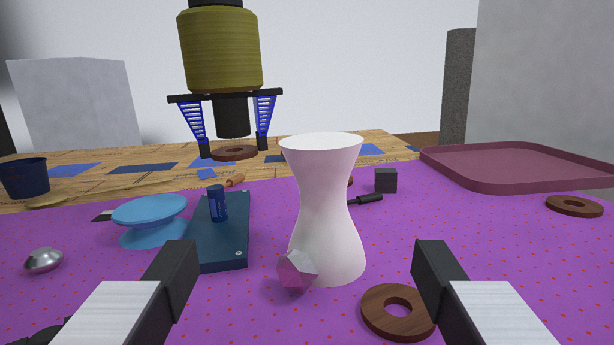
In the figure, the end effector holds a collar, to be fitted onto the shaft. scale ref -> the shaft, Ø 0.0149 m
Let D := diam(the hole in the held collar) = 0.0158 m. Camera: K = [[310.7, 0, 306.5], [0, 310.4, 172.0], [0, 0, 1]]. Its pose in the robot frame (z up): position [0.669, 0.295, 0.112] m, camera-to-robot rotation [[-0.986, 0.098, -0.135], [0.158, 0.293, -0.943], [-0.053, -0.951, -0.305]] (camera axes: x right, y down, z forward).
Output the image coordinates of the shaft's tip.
[214, 187]
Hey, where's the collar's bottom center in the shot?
[235, 155]
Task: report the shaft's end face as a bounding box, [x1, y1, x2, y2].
[206, 184, 223, 190]
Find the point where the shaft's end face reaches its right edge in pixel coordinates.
[223, 185]
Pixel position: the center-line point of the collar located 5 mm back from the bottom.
[234, 149]
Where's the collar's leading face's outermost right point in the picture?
[258, 152]
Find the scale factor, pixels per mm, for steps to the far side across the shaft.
0.4
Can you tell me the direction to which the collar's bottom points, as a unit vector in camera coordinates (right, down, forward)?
[0.06, 0.95, 0.30]
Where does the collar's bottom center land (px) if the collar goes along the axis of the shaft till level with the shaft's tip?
[238, 182]
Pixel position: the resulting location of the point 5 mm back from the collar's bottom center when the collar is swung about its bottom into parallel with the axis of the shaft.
[234, 149]
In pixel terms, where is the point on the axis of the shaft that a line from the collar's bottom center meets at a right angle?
[210, 159]
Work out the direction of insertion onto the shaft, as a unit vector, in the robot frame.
[0.00, 0.00, -1.00]
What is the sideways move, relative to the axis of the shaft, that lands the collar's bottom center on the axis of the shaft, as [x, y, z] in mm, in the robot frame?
[20.8, 5.4, 0.0]
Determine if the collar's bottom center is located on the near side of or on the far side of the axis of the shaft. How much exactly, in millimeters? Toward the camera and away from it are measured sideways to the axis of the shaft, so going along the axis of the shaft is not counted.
Can't tell exactly from this view: somewhere between 2.0 mm to the near side and 10.0 mm to the far side. A closer look or another angle would help.
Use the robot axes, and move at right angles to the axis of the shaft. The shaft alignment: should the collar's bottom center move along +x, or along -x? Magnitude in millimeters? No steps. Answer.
+x, 20.8 mm
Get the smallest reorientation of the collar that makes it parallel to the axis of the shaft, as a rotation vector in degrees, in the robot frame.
[0, -1, 0]
